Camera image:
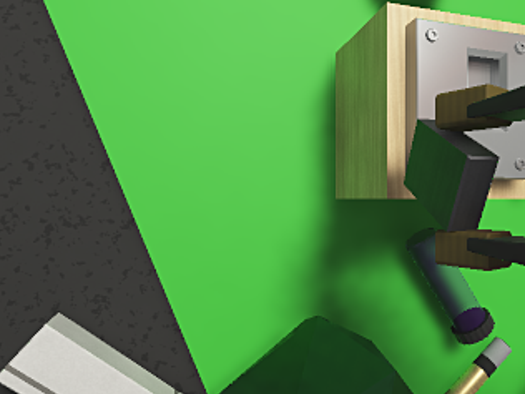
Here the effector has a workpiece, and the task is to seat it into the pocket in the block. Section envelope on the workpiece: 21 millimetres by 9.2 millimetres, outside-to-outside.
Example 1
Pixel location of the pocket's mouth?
(487, 90)
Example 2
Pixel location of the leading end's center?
(423, 152)
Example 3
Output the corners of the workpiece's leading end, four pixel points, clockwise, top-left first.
(417, 119), (441, 121), (427, 181), (404, 181)
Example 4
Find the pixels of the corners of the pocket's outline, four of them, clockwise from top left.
(471, 53), (502, 57), (502, 126), (471, 124)
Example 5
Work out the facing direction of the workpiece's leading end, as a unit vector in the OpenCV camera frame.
[-0.31, -0.45, 0.84]
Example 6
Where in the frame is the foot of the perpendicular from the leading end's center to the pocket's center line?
(508, 83)
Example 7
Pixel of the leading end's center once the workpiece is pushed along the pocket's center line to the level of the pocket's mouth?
(406, 155)
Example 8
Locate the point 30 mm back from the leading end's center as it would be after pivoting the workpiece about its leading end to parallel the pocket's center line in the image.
(481, 140)
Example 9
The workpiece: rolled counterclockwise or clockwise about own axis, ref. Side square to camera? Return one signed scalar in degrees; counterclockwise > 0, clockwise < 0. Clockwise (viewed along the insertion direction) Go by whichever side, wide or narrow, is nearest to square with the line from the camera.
34
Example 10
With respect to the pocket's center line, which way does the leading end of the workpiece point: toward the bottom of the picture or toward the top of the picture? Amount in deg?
up, 25°
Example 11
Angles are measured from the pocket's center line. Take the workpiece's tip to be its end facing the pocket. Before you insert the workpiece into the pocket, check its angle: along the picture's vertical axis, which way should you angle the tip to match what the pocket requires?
Down
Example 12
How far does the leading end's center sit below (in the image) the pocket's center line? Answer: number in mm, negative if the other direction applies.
13.3
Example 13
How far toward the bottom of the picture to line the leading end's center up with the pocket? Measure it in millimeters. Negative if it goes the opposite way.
-13.3
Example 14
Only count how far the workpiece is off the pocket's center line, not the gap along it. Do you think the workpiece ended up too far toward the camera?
Yes
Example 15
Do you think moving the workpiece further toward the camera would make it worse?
Yes
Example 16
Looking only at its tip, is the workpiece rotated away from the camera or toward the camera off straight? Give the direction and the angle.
Away from the camera, 9°
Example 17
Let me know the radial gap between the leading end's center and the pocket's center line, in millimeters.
39.5 mm
